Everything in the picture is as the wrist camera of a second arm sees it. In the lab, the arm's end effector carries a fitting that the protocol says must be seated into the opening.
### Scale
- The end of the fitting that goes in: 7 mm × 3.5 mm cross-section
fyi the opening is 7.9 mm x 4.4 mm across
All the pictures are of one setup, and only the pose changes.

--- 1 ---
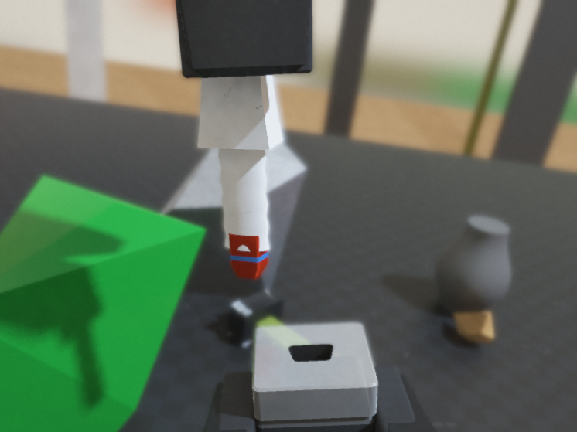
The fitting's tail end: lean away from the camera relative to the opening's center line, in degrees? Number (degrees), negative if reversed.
6
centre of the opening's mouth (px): (311, 352)
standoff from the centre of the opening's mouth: 8.7 mm

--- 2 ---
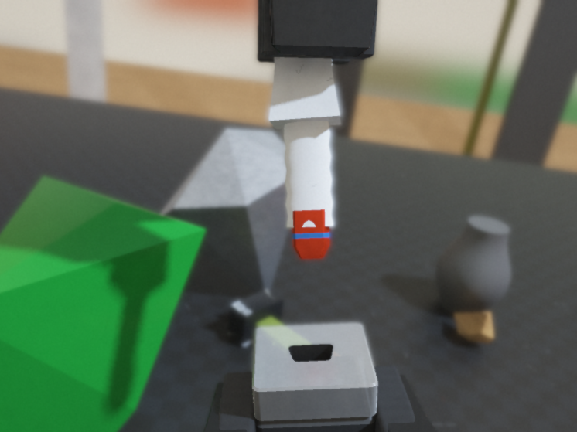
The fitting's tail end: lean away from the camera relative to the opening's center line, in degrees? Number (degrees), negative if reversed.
27
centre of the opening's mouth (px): (311, 352)
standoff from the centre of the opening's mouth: 12.3 mm

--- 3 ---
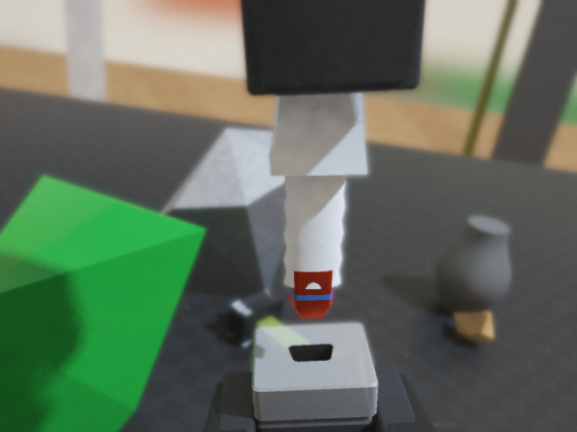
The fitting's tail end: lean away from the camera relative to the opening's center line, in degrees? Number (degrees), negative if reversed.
0
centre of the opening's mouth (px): (311, 352)
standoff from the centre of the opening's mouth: 10.3 mm

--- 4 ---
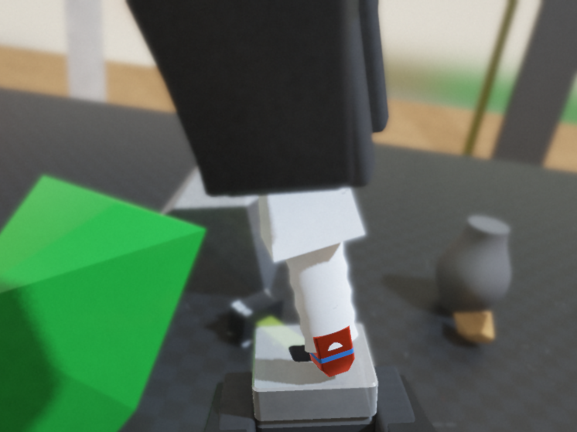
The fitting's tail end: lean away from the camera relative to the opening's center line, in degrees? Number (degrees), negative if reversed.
-2
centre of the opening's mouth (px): (311, 352)
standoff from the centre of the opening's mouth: 1.9 mm

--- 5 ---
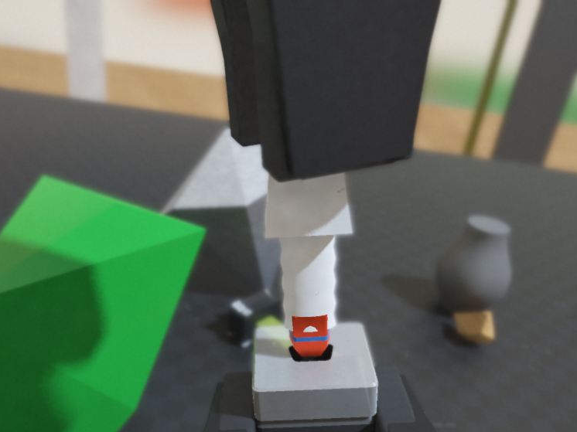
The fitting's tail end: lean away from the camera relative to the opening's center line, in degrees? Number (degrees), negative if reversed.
0
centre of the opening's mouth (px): (311, 352)
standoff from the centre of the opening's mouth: 0.2 mm
